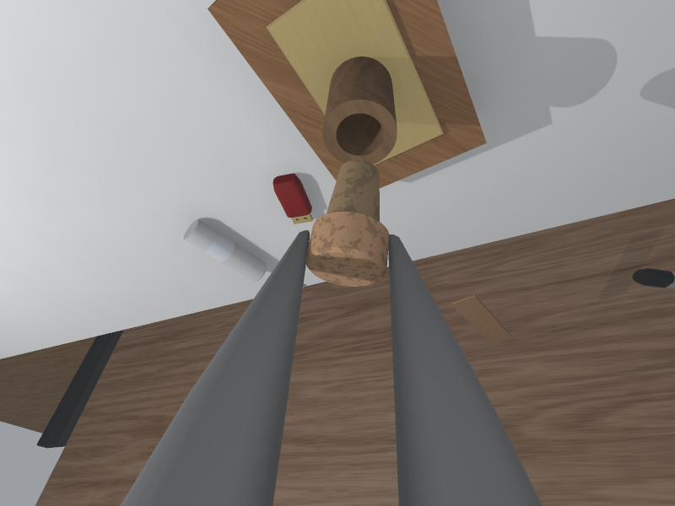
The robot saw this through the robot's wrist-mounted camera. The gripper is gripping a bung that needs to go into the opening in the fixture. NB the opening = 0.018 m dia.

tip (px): [359, 173]
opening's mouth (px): [359, 135]
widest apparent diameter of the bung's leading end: 40 px
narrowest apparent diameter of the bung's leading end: 27 px
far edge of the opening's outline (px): [359, 155]
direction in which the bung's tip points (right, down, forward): [0.14, -0.86, 0.49]
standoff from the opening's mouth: 22.0 mm
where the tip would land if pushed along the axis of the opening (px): [360, 139]
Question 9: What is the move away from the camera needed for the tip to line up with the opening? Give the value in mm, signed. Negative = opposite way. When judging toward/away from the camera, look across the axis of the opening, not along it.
-1.5
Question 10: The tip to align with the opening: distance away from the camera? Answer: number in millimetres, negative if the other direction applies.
-1.5
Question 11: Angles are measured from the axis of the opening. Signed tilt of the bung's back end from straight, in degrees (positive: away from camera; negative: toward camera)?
+12°
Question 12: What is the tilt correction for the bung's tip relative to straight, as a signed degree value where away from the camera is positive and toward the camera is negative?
+12°
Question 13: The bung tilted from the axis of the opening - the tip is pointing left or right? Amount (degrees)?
right, 5°
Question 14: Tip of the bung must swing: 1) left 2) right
1
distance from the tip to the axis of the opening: 1.5 mm
